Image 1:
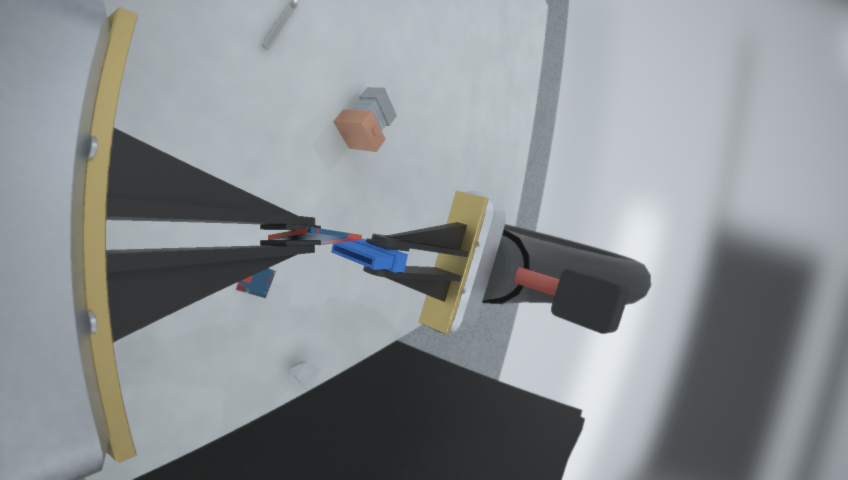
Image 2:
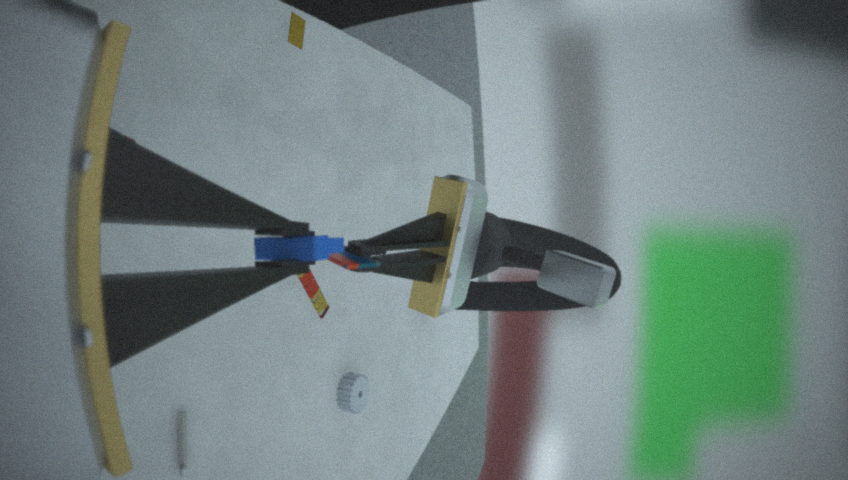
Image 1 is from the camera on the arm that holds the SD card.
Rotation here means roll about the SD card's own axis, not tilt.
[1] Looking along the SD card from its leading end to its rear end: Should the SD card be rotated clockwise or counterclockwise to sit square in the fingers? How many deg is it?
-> 7° counterclockwise
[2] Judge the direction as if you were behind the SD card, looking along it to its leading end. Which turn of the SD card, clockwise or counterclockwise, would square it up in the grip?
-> Clockwise
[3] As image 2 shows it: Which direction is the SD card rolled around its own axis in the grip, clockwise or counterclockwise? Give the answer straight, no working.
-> Clockwise
